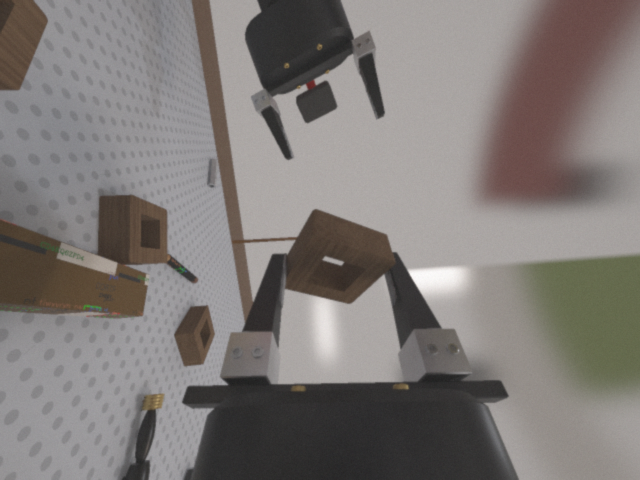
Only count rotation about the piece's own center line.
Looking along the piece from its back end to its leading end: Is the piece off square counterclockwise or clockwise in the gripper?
Clockwise
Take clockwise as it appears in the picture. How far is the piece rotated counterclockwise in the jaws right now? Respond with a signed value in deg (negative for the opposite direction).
-25
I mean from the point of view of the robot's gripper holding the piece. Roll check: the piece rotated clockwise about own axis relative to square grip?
Yes
